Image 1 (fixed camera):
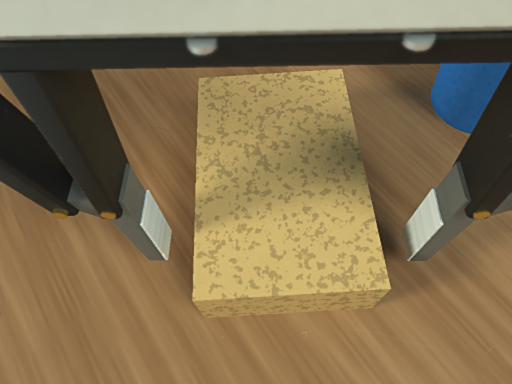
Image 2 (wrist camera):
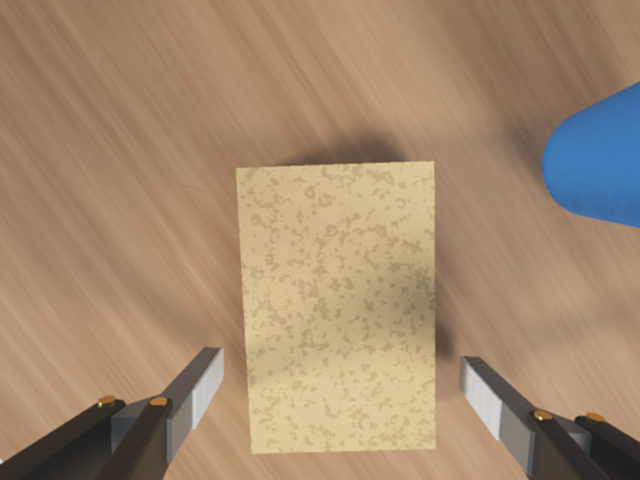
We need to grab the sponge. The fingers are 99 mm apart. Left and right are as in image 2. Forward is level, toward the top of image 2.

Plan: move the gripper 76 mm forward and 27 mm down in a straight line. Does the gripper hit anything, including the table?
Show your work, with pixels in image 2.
Path of the gripper's tip: (341, 367) to (338, 187)
Height above the table: 13 mm to -14 mm
After 39 mm, a finger hits the table at (226, 257).
Answer: Yes
